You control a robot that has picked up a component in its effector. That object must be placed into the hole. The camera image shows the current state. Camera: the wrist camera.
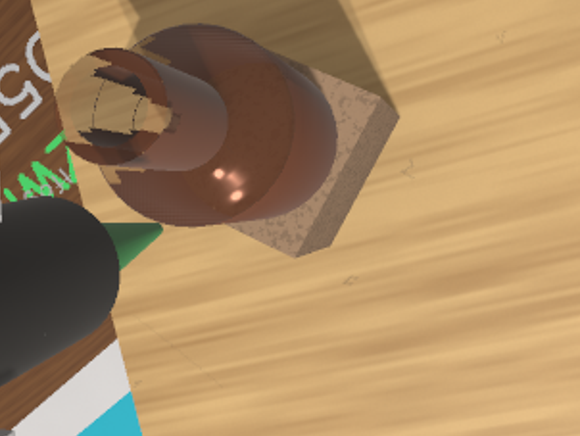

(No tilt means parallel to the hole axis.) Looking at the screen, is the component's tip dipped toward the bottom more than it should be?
No
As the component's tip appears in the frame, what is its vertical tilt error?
Tip tilted up
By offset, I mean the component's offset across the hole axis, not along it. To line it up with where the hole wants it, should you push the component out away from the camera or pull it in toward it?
Push out
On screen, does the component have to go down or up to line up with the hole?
Up
